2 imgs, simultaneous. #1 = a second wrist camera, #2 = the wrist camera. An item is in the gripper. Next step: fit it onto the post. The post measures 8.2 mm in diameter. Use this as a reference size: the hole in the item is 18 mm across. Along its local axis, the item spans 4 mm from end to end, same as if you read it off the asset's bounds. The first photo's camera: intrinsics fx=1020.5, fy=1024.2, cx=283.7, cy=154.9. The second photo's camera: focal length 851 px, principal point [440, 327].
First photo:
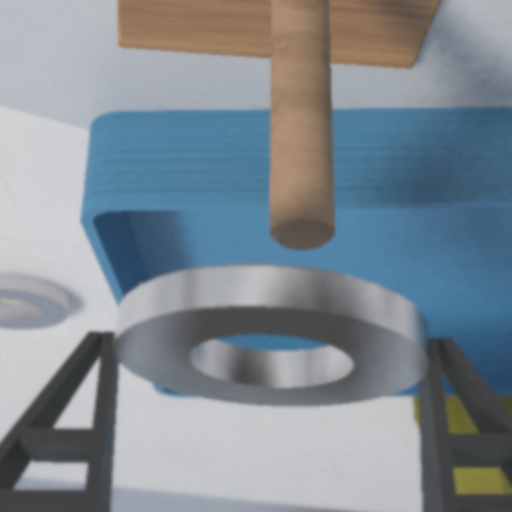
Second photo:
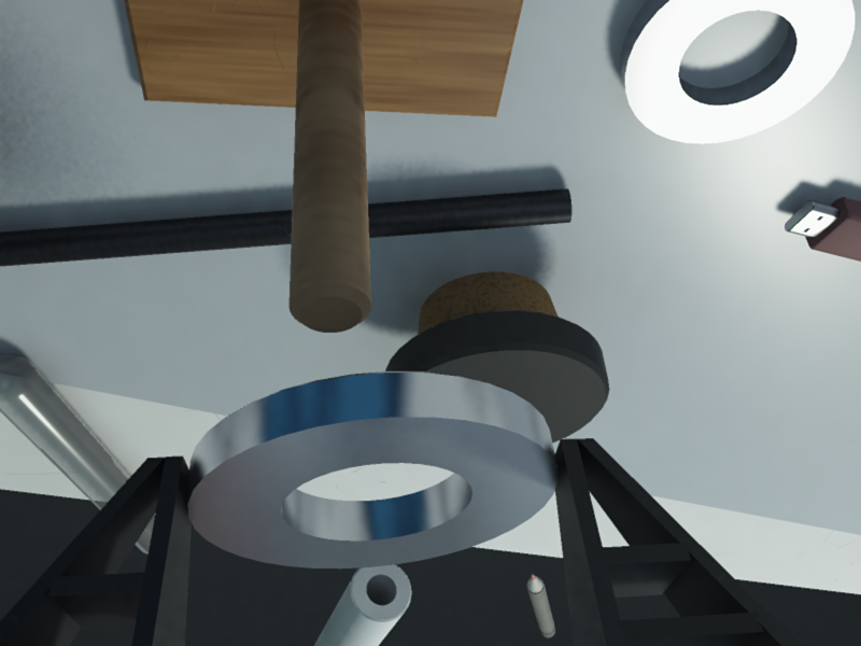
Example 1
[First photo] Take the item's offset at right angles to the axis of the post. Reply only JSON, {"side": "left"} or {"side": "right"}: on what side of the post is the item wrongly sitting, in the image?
{"side": "left"}
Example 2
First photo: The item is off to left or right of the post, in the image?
Left
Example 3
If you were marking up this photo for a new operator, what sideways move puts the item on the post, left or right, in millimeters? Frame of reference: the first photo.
Right, 3.5 mm
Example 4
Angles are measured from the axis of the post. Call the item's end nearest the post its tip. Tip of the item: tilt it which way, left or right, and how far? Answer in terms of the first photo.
2.7° to the left
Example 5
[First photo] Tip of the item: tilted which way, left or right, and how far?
2.7° to the right
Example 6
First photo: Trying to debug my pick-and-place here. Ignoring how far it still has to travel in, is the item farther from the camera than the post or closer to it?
Closer
